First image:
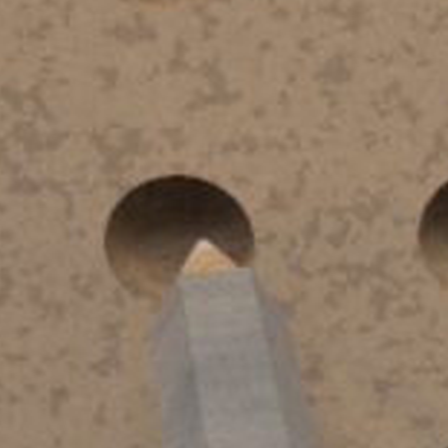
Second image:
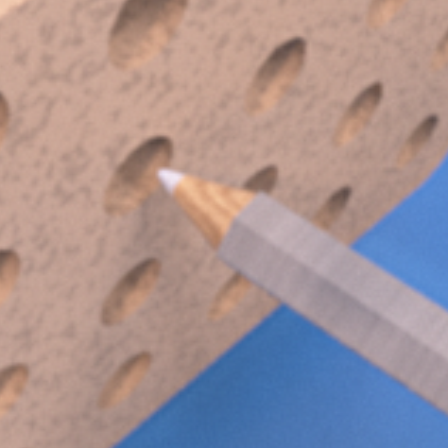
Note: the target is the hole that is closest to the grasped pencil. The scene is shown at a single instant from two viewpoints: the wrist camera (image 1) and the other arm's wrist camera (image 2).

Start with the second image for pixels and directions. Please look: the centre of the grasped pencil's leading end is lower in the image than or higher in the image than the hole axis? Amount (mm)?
Higher, 2.1 mm

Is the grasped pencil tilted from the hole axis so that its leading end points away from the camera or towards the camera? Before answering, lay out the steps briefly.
If it were straight, the grasped pencil would be seen about 65° from end-on
It's seen about 68° from end-on
Its tail end leans 68 - 65 = 3° away from the camera, so its leading end points towards the camera
Final answer: Towards

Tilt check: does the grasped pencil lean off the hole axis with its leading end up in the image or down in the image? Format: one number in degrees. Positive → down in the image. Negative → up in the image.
+4

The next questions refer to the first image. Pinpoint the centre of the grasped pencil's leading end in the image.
(203, 245)

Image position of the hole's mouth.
(179, 244)

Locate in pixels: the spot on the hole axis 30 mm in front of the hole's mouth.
(173, 438)

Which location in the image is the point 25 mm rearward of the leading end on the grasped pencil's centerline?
(232, 404)

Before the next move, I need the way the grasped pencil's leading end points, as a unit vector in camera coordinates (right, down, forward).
[-0.17, -0.60, 0.78]

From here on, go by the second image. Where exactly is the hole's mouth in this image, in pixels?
(138, 176)

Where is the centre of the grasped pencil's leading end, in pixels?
(160, 173)

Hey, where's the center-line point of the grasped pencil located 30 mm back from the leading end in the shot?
(358, 304)

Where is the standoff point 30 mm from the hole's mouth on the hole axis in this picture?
(319, 322)

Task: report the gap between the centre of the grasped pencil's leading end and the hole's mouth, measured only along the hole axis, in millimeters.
1.8 mm

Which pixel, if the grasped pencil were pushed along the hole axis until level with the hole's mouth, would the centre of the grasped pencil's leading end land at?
(150, 165)

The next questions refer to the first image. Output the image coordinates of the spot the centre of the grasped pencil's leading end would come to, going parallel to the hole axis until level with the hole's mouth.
(203, 235)
